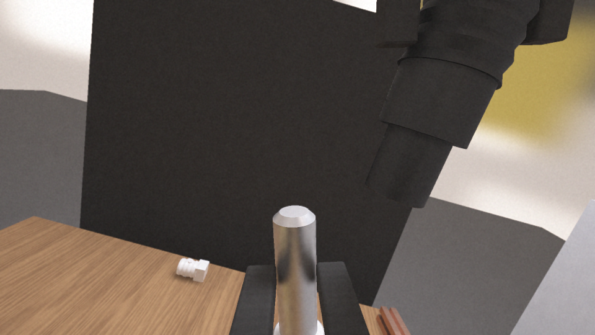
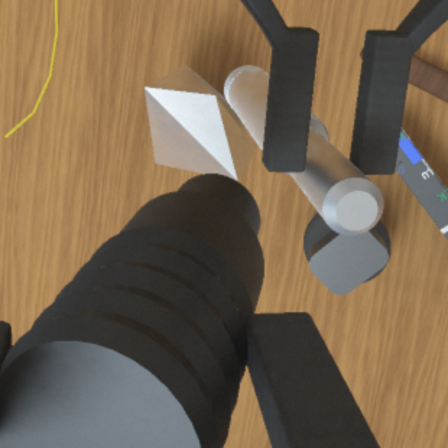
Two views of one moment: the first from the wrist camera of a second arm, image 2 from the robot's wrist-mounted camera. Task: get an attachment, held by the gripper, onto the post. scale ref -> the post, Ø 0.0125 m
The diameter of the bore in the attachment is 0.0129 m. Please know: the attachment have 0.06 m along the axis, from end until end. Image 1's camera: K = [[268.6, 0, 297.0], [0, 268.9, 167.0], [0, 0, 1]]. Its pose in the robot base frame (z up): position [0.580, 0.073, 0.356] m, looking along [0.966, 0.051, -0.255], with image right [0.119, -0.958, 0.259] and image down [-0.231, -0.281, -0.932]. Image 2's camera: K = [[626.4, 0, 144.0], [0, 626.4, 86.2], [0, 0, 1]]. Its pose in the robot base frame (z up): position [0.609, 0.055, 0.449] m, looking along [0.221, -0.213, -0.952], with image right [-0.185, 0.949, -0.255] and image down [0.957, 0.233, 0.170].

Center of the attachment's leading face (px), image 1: (393, 194)
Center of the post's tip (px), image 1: (293, 211)
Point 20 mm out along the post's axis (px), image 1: (291, 142)
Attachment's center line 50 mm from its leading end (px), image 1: (472, 12)
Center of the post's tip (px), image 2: (356, 210)
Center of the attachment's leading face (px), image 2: (215, 215)
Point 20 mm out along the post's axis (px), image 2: (400, 260)
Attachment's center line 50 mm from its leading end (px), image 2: (125, 383)
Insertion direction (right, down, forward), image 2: [-0.03, -0.22, 0.98]
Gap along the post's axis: 3.8 mm
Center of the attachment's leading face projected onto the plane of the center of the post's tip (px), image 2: (212, 207)
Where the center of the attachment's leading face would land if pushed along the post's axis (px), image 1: (392, 206)
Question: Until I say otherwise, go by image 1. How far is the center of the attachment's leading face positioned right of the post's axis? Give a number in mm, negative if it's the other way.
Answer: +28.2
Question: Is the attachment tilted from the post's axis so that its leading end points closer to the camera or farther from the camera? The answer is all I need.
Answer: Closer
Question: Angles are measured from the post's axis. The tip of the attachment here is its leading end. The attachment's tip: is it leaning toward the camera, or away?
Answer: toward
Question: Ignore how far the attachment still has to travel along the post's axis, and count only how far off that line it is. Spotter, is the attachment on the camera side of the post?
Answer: No
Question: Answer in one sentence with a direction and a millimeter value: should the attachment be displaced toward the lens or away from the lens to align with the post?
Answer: It should be displaced 5.7 mm toward the lens.
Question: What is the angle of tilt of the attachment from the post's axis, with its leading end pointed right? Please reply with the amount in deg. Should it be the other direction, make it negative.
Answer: -20
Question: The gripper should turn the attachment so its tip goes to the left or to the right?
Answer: So the tip goes to the right.
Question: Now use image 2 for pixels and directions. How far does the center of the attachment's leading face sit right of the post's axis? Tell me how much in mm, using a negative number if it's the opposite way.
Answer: -28.7
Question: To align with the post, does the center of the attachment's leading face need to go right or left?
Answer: Right
